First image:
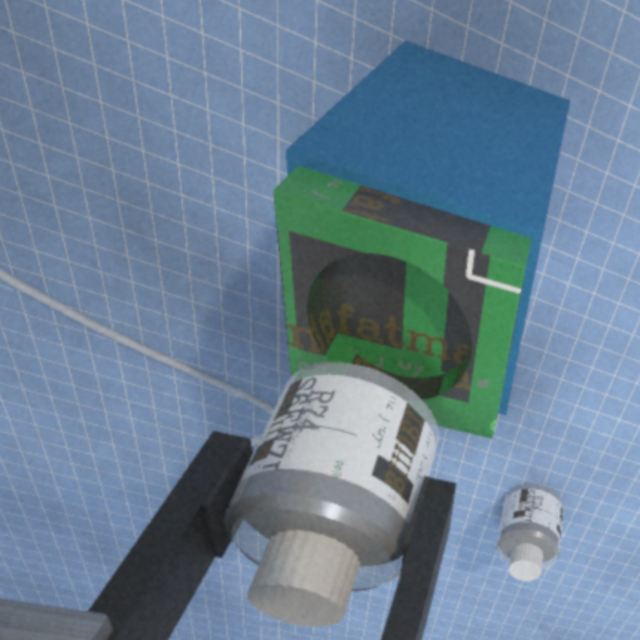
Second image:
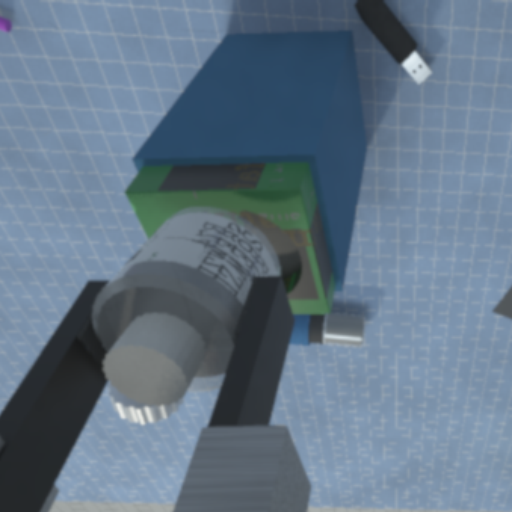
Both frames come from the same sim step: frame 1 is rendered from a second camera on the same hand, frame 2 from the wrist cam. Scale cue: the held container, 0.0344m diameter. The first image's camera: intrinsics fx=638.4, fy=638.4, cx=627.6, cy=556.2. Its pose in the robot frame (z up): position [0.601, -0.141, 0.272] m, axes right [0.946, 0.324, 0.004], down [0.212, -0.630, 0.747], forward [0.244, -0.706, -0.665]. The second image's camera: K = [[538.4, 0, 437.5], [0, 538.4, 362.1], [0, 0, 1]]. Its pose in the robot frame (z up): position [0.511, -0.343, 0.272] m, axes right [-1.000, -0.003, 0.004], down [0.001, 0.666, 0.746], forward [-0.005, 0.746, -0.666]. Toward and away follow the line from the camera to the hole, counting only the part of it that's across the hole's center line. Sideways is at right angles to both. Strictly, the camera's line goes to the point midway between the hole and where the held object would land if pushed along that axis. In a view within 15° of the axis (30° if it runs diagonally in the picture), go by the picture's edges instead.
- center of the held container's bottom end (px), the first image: [366, 414]
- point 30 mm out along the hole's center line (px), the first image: [356, 407]
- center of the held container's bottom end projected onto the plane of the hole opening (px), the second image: [235, 227]
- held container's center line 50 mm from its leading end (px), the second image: [148, 372]
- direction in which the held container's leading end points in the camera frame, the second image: [0.00, -0.63, 0.78]
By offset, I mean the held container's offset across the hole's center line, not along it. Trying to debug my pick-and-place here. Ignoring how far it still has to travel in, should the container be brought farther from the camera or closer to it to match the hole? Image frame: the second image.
Farther
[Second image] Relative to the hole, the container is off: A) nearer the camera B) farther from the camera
A
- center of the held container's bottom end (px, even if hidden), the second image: [221, 260]
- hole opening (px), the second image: [243, 259]
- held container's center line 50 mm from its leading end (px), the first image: [298, 600]
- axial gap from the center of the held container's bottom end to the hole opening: 16.8 mm
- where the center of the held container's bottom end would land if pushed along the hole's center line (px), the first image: [383, 374]
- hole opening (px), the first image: [391, 333]
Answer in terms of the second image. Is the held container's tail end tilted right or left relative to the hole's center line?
left
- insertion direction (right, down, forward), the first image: [0.00, -0.75, 0.66]
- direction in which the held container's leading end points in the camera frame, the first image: [0.04, -0.84, 0.54]
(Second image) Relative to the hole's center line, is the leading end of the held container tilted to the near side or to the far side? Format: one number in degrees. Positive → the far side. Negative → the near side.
8
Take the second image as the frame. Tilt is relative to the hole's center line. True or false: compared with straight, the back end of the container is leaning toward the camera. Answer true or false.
true
